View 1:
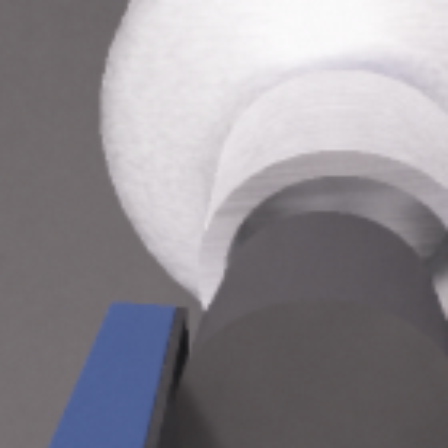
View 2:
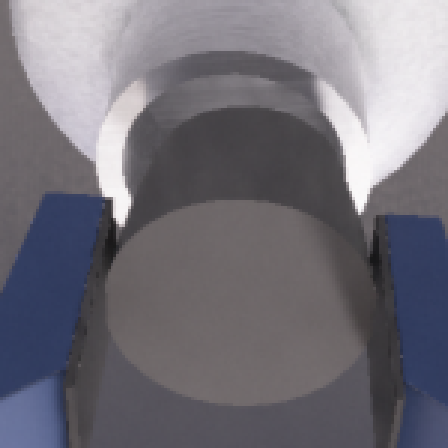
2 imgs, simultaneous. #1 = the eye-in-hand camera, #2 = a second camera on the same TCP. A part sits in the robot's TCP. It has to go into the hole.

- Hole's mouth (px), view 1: (345, 284)
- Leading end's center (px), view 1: (329, 305)
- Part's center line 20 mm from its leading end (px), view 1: (324, 405)
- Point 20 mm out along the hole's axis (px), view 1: (342, 378)
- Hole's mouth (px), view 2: (236, 172)
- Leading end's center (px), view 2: (248, 191)
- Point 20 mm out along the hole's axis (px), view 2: (229, 269)
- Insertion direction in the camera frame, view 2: [-0.08, -0.65, 0.76]
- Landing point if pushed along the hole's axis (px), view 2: (249, 171)
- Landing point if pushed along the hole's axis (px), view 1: (330, 285)
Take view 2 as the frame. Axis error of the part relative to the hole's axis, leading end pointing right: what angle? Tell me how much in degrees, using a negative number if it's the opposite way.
0
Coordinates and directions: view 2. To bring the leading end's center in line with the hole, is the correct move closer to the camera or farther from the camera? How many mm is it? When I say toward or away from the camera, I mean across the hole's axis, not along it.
0 mm
